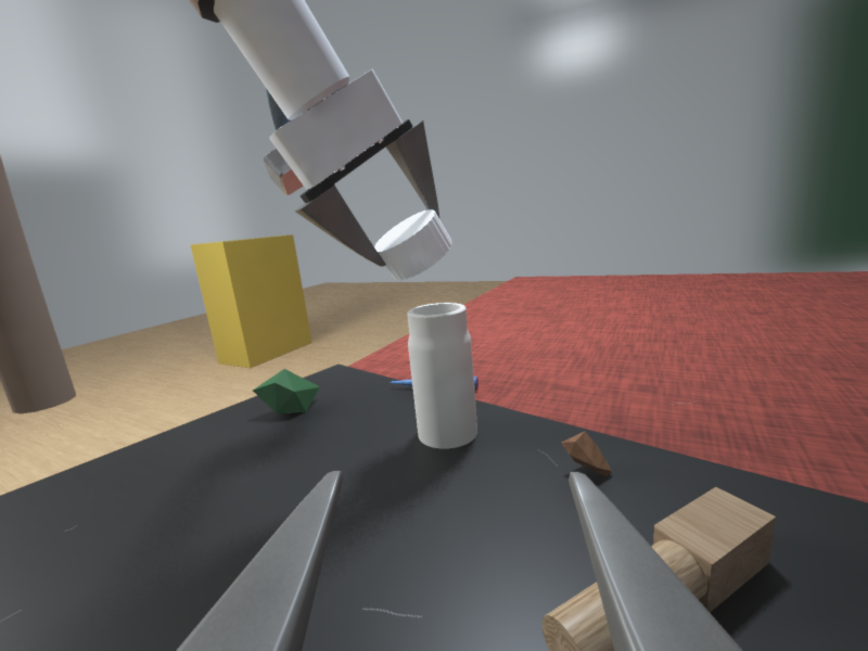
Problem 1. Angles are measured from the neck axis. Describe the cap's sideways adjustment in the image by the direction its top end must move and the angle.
Right, 26°
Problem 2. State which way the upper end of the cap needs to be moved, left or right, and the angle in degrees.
Right, 26 degrees
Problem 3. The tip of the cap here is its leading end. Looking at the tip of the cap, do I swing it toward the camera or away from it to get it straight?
Toward
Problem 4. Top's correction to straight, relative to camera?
15° away from the camera.
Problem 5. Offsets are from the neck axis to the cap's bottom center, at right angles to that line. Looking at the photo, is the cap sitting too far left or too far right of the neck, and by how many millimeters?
Too far left, 7.6 mm
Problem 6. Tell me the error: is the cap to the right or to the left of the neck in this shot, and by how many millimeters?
To the left, 7.6 millimeters
